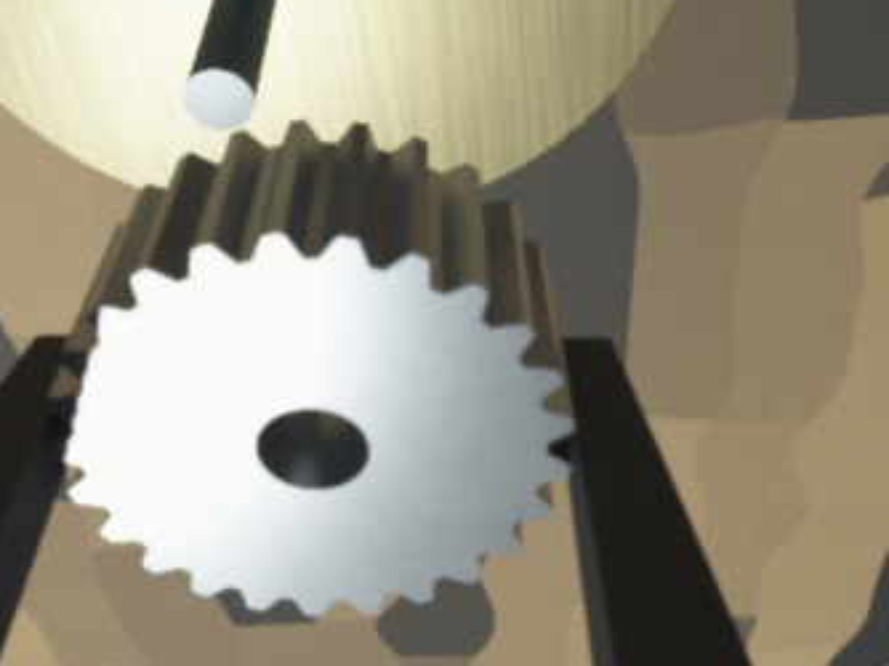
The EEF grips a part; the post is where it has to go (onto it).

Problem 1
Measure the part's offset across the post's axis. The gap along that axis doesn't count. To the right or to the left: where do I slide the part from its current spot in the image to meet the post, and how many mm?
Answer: To the left, 14 mm
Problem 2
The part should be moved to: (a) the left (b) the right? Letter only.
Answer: a
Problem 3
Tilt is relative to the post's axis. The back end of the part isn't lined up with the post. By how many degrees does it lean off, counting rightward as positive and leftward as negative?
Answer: -2°
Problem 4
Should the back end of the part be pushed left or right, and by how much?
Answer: Right, 2°
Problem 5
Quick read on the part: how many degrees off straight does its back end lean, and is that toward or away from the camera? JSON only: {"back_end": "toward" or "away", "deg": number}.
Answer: {"back_end": "toward", "deg": 6}
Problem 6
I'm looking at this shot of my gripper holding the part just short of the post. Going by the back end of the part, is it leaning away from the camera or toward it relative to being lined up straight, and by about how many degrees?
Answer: Toward the camera, 6°
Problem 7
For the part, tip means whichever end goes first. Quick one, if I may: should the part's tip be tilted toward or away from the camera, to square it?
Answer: Toward
